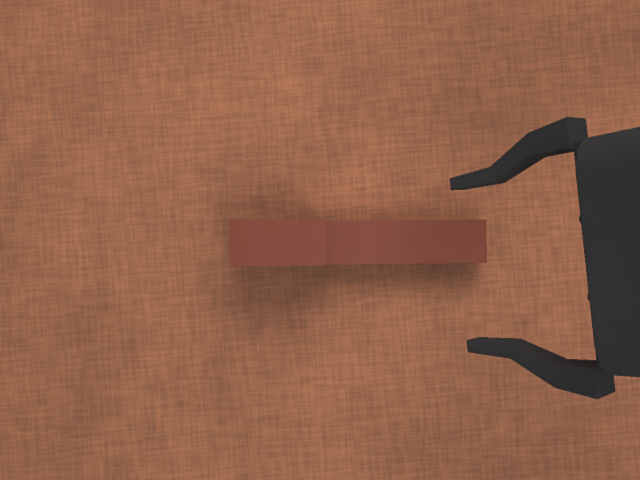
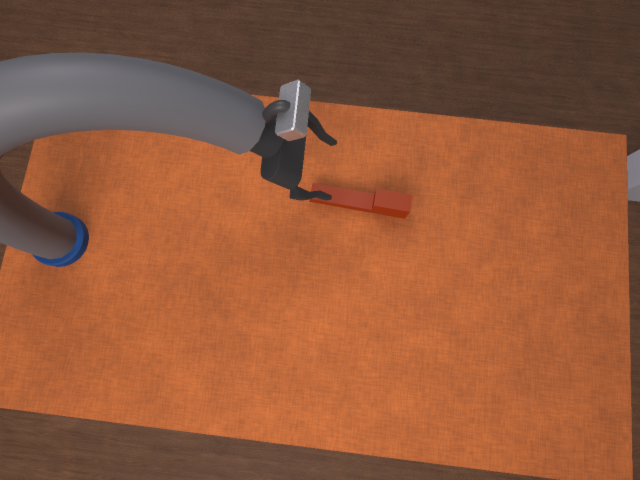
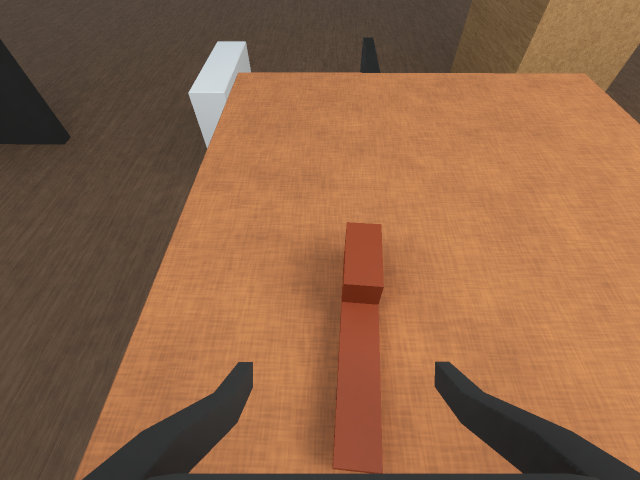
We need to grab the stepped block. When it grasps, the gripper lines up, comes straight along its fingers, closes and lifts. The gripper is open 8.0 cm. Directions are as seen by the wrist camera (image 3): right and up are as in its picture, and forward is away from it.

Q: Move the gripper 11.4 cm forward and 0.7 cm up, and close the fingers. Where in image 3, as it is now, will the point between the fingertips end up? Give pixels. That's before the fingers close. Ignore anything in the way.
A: (333, 304)

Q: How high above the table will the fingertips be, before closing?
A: 0.9 cm

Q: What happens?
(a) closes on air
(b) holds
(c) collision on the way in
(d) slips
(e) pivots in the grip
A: b

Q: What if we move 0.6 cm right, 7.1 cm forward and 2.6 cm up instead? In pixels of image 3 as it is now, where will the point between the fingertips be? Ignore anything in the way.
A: (345, 290)

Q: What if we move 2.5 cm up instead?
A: (343, 316)

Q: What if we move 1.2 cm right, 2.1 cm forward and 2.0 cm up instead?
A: (364, 317)

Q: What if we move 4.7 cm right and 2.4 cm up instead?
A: (449, 319)

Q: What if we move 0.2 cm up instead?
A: (343, 369)

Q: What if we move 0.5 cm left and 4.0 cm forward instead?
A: (329, 344)

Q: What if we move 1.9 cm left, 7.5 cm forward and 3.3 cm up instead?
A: (307, 279)

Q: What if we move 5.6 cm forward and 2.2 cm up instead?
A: (336, 301)
